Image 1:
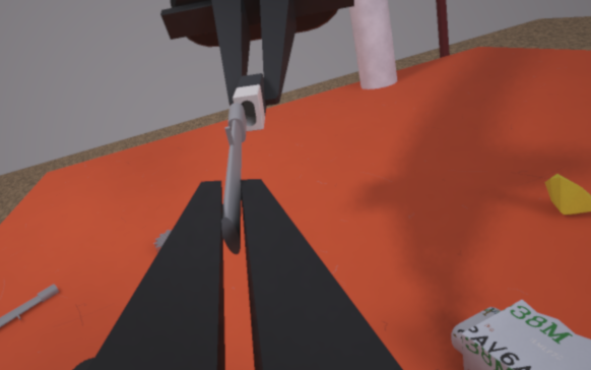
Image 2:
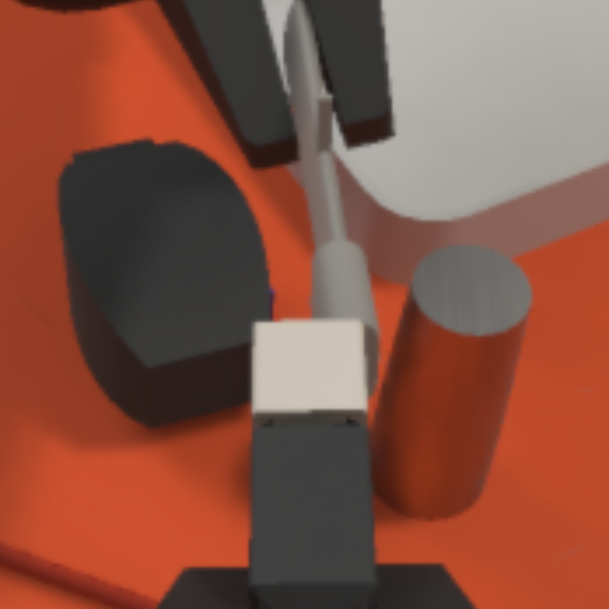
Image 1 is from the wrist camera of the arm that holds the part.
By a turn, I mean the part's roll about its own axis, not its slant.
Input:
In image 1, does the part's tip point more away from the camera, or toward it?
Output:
Away
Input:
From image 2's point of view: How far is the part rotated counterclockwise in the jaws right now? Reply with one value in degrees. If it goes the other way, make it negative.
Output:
-10.9
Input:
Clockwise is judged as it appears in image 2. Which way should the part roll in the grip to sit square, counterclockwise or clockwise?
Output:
Counterclockwise
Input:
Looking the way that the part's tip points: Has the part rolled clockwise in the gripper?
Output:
No
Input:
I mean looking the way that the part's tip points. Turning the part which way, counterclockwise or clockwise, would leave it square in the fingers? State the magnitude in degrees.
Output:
Clockwise, 10.9 degrees
